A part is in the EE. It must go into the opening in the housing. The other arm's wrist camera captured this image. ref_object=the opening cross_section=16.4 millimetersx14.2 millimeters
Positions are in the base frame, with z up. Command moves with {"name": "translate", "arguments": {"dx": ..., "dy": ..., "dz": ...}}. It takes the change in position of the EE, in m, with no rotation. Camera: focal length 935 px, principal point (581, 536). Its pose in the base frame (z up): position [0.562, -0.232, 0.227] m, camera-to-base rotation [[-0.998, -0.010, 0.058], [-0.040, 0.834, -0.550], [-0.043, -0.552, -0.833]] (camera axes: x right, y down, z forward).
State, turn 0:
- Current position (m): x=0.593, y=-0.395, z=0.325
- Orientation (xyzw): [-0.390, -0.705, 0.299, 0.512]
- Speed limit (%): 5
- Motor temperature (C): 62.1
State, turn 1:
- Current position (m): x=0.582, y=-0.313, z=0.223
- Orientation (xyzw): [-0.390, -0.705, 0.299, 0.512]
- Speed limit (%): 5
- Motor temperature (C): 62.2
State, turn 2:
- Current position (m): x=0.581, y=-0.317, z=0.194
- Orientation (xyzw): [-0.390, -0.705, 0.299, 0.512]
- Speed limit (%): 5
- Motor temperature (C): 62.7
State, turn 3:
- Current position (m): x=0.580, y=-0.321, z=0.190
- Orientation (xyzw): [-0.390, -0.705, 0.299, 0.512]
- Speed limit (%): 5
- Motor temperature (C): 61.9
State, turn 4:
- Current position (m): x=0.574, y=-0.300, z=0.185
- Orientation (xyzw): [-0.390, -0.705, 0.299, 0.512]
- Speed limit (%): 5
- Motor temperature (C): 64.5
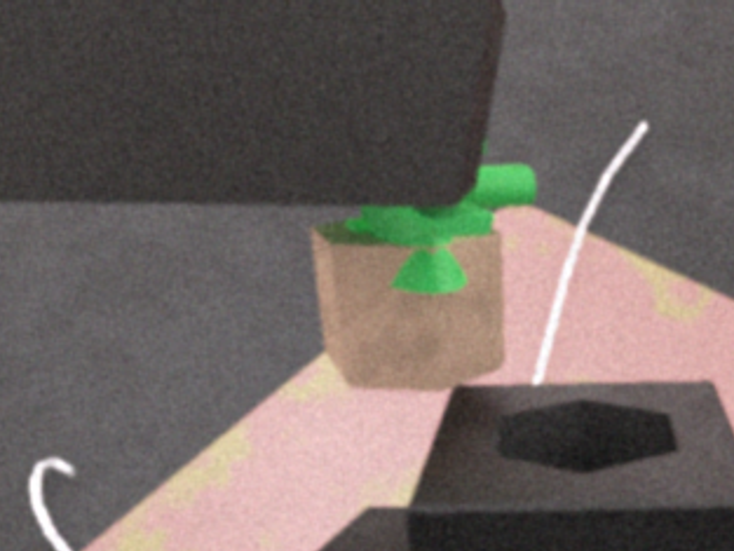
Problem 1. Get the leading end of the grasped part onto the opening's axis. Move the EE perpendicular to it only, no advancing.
{"name": "translate", "arguments": {"dx": -0.015, "dy": 0.009, "dz": 0.005}}
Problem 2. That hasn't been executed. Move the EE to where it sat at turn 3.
{"name": "translate", "arguments": {"dx": 0.006, "dy": -0.021, "dz": 0.005}}
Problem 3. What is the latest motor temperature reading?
64.5 C
